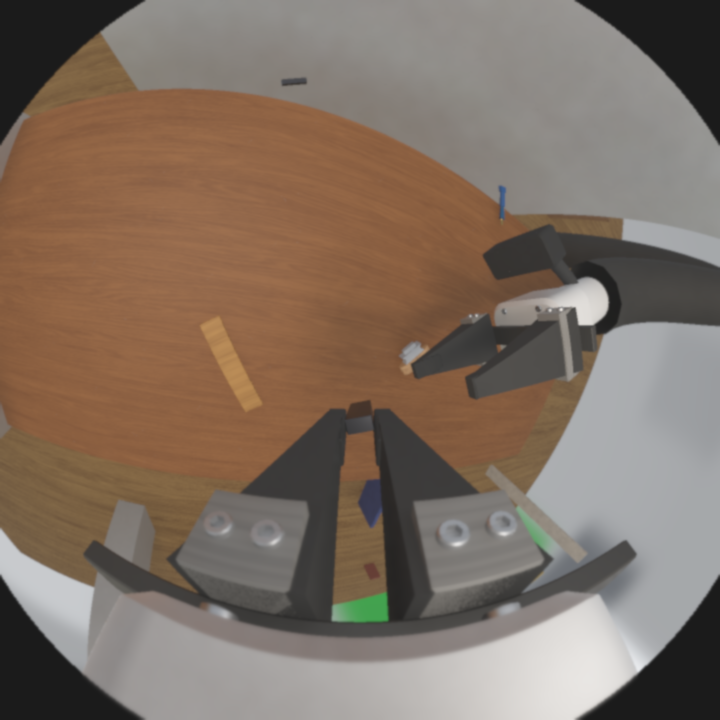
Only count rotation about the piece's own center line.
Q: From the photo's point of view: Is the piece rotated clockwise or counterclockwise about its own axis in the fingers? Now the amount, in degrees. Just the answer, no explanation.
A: counterclockwise, 12°
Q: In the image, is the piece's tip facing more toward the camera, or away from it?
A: away
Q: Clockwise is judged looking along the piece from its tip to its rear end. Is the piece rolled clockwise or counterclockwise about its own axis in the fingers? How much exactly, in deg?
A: clockwise, 12°
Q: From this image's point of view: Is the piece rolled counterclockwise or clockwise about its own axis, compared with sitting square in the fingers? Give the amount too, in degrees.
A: counterclockwise, 12°
